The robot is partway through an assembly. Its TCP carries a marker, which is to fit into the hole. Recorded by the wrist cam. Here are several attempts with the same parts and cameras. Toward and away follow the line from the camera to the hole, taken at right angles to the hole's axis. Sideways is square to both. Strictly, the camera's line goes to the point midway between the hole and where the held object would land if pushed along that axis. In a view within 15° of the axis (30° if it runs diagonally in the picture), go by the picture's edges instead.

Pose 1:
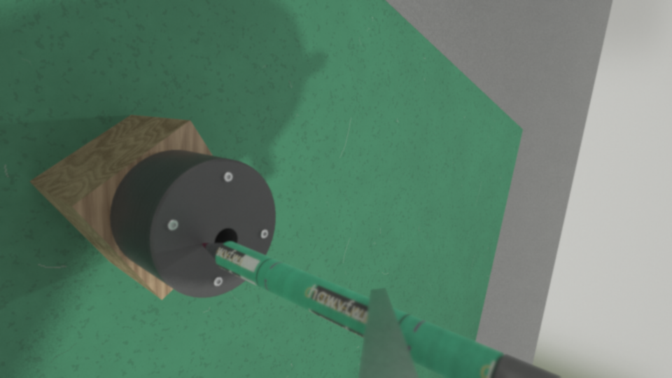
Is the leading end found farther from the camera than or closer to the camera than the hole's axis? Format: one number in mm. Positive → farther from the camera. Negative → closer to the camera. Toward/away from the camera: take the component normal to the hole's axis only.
-10
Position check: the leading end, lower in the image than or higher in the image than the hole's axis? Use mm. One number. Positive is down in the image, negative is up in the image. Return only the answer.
5
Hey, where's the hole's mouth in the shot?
(226, 241)
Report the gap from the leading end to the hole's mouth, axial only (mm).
0

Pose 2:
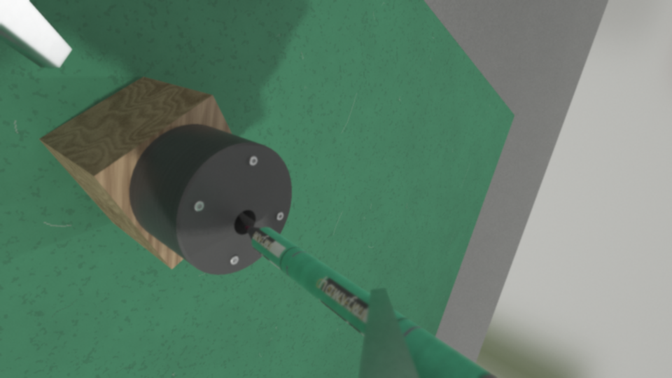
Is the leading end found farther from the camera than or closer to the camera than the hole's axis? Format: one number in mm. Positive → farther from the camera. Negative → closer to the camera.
2
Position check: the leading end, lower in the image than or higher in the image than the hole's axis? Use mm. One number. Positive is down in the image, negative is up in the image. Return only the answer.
2
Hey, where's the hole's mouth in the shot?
(245, 222)
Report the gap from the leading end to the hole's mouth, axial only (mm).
0

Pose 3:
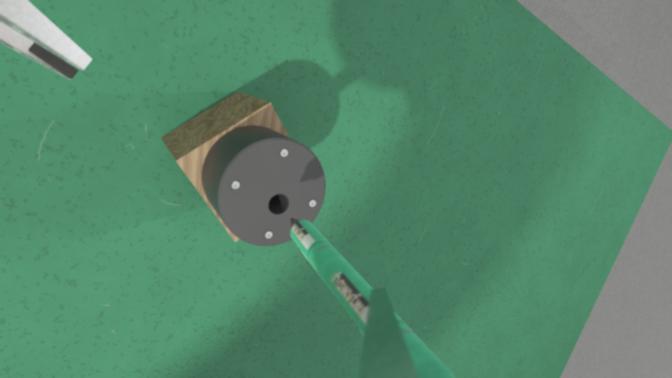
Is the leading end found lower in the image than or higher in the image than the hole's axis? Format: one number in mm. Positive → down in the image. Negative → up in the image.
-3
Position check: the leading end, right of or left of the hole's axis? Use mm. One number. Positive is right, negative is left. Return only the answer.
-4
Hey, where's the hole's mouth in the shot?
(278, 204)
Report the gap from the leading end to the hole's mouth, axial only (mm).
30

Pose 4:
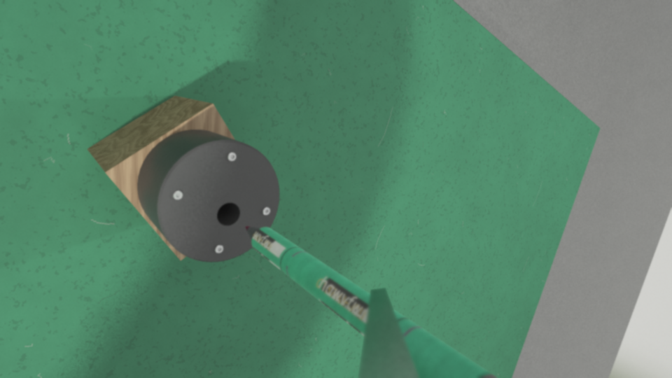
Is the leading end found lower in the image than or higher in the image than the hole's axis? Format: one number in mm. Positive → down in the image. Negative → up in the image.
0
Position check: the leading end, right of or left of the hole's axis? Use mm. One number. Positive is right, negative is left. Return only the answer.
0
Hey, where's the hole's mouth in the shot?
(228, 214)
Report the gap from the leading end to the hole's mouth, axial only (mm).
21

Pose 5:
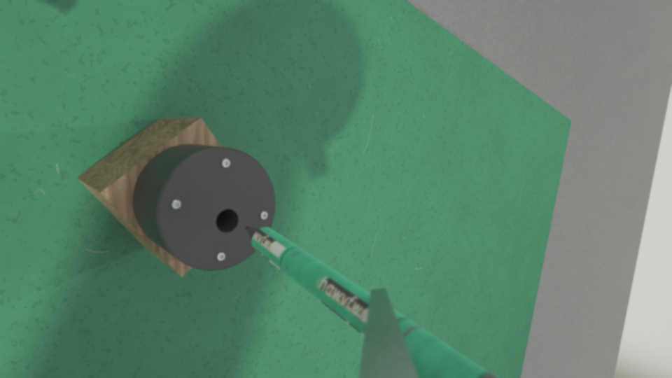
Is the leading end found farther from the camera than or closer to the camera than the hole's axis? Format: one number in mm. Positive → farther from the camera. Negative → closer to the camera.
-2
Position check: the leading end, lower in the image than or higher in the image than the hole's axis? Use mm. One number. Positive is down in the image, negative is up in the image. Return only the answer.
-1
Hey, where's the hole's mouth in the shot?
(227, 220)
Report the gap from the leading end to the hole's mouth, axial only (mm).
23

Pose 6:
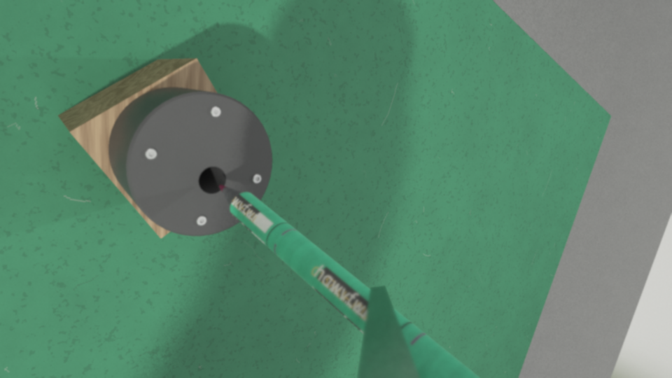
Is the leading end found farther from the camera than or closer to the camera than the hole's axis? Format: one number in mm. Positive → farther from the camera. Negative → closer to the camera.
1
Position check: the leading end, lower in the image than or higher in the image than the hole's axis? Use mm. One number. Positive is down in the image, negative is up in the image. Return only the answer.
0
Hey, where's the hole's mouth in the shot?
(212, 180)
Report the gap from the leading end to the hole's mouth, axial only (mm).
7

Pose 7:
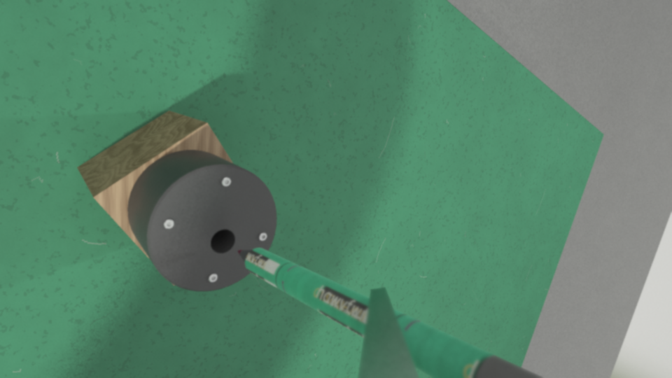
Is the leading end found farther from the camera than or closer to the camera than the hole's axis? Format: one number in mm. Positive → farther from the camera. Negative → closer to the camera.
3
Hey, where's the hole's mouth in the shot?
(223, 241)
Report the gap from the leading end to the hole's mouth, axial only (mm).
11

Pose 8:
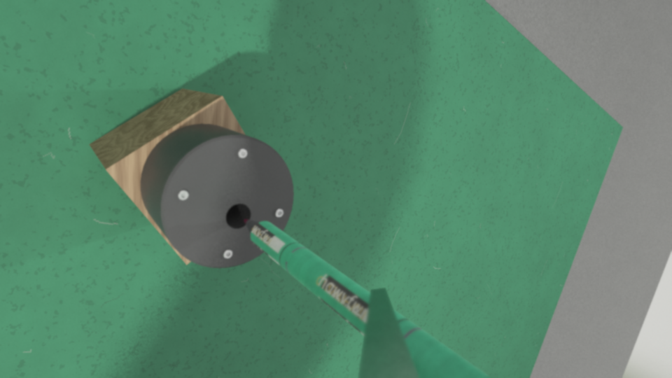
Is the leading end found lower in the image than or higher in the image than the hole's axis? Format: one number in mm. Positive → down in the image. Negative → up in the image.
2
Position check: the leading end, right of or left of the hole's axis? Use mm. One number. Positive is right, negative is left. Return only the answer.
2
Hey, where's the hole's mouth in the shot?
(238, 216)
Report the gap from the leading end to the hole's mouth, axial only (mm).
2
